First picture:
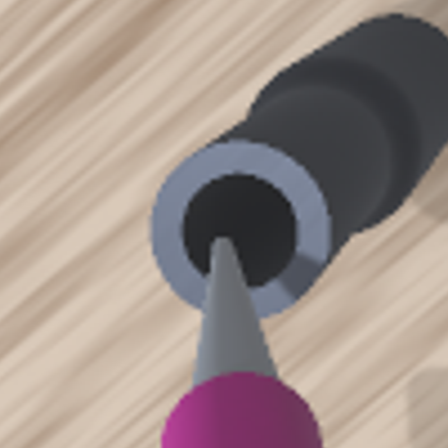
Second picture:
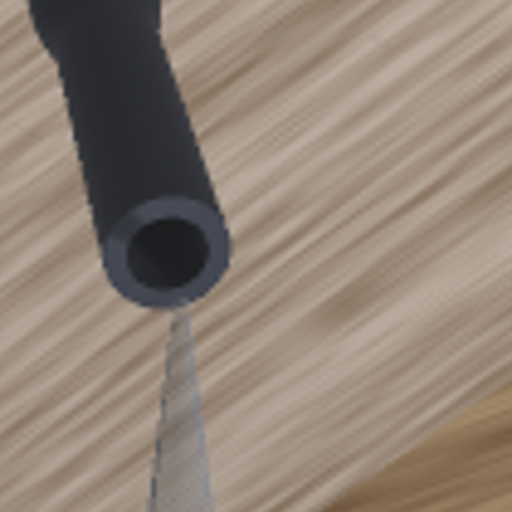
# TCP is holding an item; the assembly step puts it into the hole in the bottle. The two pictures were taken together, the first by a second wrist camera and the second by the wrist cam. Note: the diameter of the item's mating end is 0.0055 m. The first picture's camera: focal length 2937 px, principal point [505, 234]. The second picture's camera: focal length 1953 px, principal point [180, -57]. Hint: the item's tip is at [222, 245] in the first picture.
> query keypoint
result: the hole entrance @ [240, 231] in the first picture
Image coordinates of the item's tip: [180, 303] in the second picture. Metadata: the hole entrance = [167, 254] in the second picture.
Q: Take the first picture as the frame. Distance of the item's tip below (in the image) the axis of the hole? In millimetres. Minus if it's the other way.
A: -0.2
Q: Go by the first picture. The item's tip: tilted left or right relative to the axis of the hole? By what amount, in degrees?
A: 10° left
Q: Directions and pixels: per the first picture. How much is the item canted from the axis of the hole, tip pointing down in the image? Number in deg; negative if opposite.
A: -6
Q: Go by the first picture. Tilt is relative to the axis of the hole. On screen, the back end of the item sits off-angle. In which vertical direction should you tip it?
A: Up
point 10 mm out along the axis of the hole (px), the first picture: [216, 253]
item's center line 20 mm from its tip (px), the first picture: [230, 330]
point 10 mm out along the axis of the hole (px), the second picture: [185, 317]
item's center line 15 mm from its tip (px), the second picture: [180, 392]
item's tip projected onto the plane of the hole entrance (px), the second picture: [166, 255]
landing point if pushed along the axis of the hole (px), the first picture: [240, 229]
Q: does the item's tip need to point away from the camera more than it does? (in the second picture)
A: no
